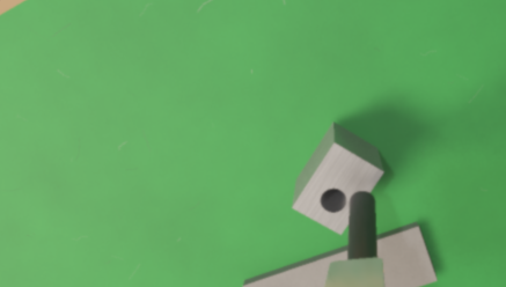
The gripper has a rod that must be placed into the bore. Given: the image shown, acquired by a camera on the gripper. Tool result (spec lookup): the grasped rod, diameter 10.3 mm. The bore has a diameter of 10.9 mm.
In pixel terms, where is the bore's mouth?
(333, 200)
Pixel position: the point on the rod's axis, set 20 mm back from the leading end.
(362, 229)
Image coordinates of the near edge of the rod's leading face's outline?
(361, 191)
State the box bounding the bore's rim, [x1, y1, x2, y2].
[320, 188, 346, 212]
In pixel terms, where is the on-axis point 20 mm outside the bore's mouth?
(334, 220)
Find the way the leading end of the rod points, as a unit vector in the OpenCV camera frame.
[-0.02, -0.46, 0.89]
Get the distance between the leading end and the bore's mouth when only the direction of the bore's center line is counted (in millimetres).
11
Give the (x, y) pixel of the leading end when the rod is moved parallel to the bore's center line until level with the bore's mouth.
(360, 191)
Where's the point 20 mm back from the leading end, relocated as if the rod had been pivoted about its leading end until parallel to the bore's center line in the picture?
(365, 222)
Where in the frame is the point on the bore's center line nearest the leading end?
(333, 211)
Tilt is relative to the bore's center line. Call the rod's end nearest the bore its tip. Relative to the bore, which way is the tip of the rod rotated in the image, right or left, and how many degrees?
Right, 4 degrees
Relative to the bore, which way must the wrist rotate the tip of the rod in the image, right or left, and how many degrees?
Left, 4 degrees
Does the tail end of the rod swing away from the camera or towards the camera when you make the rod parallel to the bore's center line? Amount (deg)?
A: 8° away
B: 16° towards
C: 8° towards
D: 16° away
C
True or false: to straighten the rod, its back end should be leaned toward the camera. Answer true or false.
true
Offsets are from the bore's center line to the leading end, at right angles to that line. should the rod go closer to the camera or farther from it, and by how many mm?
farther from the camera, 3 mm
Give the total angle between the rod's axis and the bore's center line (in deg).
8
